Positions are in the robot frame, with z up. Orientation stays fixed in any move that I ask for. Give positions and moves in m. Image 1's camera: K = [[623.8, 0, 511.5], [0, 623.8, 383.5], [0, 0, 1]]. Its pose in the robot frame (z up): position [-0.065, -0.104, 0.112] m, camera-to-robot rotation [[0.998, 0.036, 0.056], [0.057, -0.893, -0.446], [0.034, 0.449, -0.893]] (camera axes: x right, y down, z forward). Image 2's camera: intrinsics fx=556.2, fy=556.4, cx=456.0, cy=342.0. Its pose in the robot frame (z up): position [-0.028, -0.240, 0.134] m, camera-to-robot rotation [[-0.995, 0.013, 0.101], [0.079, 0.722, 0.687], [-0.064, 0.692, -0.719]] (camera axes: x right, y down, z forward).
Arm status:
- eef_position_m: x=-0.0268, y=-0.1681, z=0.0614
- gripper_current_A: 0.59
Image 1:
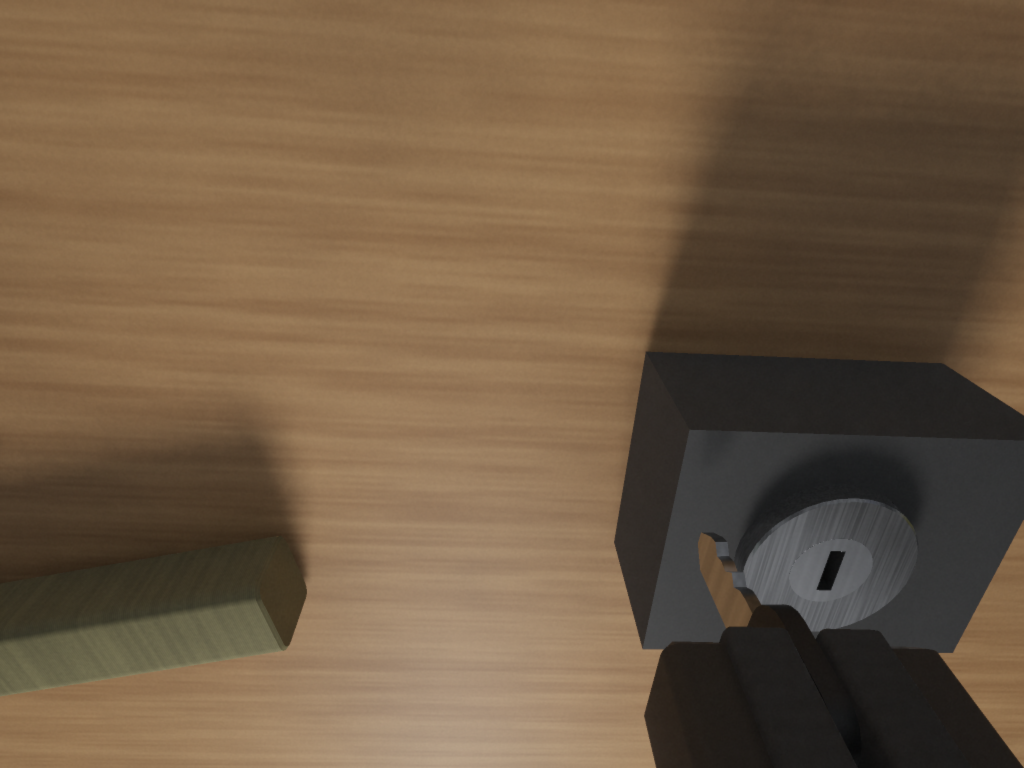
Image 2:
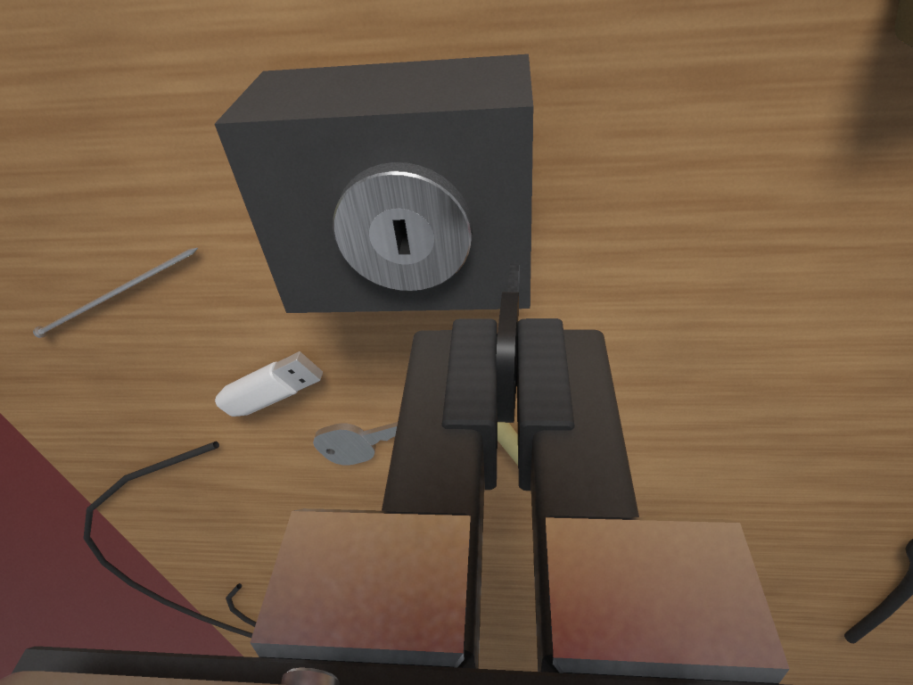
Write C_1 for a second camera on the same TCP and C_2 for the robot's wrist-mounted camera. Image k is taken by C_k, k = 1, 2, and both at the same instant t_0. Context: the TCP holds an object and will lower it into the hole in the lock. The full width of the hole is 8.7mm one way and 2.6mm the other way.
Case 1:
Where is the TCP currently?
x=-0.0268, y=-0.1681, z=0.0614
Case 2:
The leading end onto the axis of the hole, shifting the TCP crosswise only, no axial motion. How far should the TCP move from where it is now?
x=0.0238, y=-0.0082, z=0.0000
